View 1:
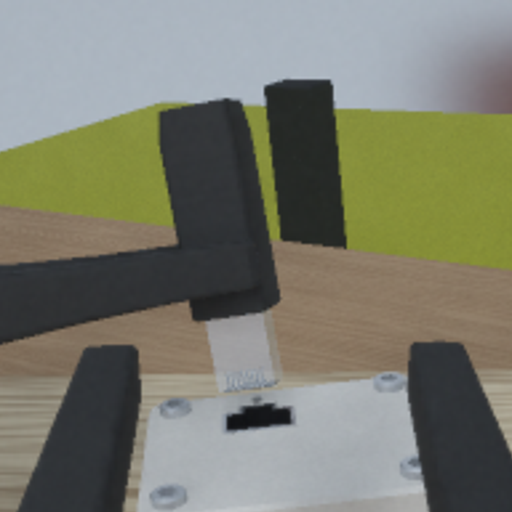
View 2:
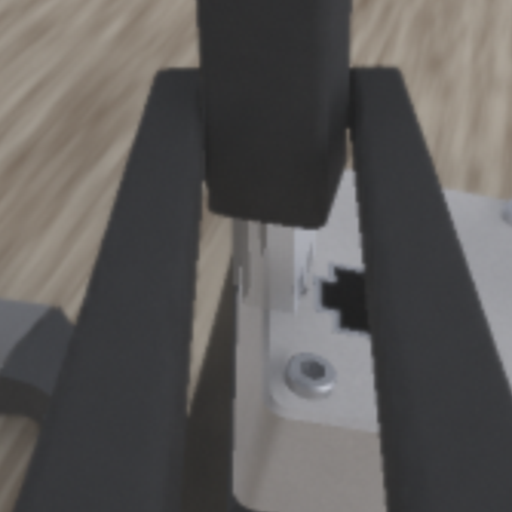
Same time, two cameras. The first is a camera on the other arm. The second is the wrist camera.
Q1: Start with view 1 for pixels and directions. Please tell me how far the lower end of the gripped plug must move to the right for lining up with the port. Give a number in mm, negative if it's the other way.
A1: 0.6
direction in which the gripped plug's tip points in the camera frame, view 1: [0.17, 0.97, 0.16]
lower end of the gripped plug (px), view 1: x=251, y=386
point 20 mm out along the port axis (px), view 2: x=407, y=177
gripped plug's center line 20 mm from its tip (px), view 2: x=278, y=153
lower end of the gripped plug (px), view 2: x=280, y=279
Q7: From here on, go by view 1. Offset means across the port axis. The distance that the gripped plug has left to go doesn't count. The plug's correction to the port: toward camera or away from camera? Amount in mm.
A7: Toward camera, 11.6 mm.
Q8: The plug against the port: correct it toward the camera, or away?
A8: toward the camera
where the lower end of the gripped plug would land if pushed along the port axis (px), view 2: x=277, y=290
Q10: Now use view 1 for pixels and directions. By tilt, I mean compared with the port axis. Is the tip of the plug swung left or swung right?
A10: It's swung right.
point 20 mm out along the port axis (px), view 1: x=246, y=321
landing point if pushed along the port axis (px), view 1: x=252, y=394
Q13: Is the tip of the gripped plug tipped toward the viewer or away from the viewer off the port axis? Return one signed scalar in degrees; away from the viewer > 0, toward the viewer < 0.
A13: -14
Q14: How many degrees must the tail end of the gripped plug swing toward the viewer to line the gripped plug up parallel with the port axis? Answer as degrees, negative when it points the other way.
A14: 14
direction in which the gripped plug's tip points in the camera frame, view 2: [0.01, 0.84, 0.54]
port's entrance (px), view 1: x=258, y=419
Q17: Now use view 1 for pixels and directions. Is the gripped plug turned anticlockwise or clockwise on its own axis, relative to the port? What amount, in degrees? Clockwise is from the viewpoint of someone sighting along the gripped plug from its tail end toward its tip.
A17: 14° clockwise
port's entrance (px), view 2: x=363, y=301
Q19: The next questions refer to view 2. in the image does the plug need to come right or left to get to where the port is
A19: right
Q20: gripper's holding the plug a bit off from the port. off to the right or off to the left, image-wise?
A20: to the left
